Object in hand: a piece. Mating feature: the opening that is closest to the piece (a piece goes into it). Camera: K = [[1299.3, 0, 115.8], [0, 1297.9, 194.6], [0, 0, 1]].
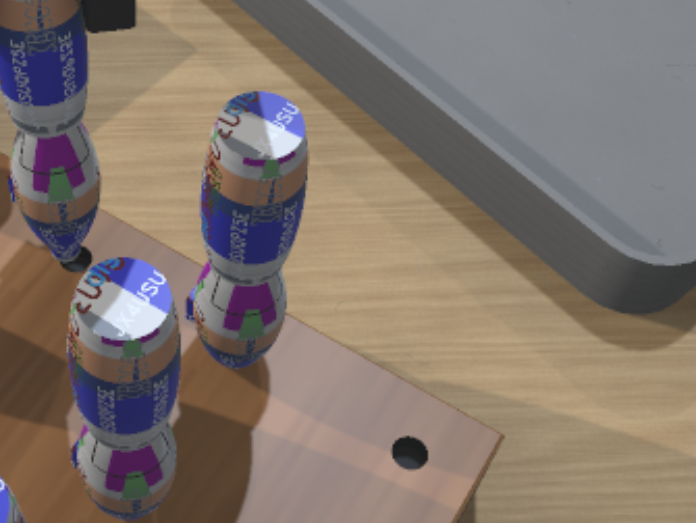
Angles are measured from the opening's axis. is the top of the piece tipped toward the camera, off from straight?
no

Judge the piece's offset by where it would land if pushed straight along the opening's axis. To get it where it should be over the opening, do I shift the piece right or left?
right

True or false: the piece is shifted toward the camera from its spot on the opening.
False

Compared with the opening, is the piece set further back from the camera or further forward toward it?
Further back

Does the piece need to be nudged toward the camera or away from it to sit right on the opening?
Toward it
